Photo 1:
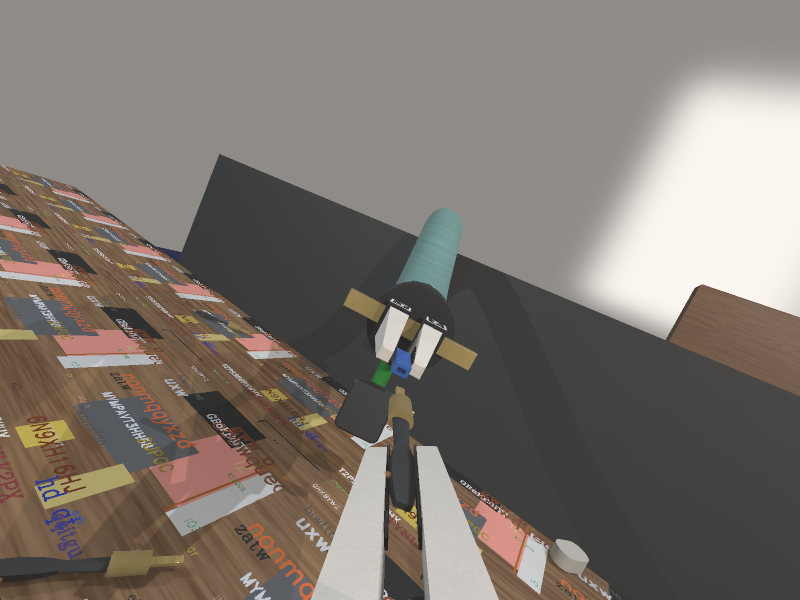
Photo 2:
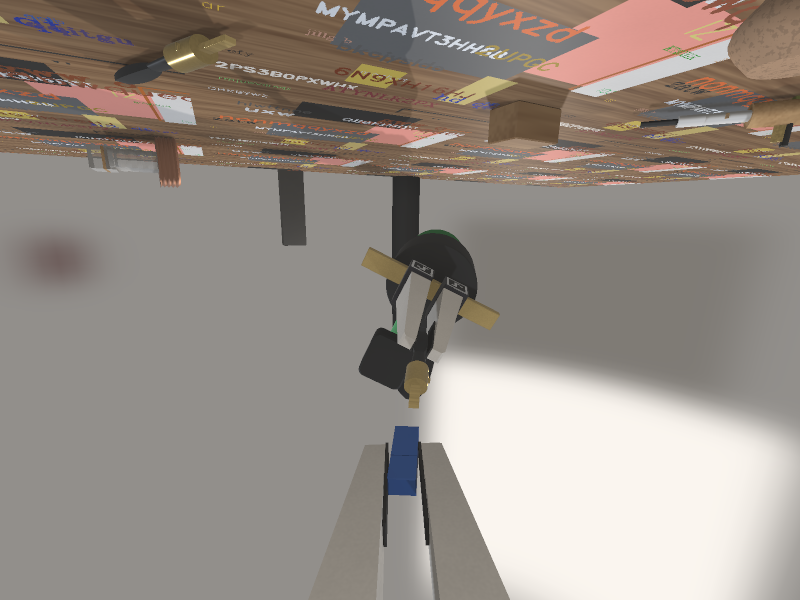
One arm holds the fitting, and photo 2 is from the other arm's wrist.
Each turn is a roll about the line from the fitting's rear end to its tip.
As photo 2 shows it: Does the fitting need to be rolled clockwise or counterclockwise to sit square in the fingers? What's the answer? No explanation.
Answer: clockwise
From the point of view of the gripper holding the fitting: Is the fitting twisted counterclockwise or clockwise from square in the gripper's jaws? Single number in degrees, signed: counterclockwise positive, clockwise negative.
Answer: -24.4
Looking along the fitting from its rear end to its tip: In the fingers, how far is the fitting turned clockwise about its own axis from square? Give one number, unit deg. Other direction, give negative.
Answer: +24.4
